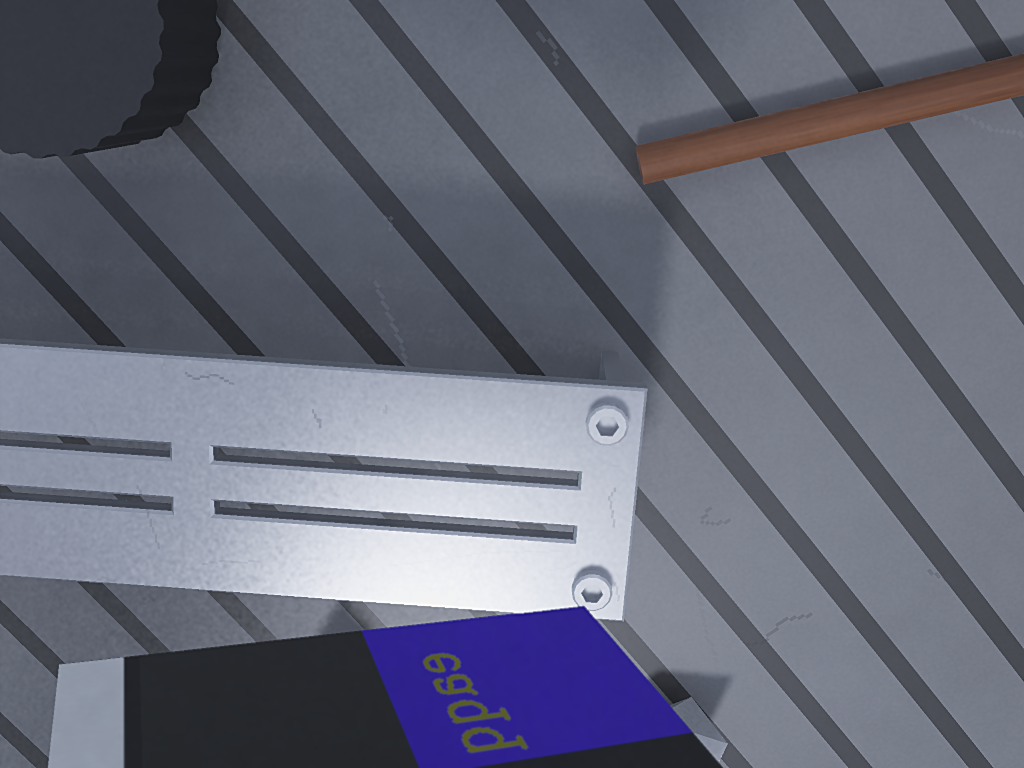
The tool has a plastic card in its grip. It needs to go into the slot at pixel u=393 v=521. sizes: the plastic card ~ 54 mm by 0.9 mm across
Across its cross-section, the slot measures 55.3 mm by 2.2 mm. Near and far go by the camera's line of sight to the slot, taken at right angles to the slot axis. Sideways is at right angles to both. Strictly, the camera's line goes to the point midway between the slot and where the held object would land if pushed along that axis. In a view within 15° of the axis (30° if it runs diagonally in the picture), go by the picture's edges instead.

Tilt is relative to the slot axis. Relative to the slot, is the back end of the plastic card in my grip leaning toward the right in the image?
Yes

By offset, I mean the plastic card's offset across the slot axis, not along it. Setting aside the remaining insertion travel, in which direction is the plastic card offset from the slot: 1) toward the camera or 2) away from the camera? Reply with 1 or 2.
1

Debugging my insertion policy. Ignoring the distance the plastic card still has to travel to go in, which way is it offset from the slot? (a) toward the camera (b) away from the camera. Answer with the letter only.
a
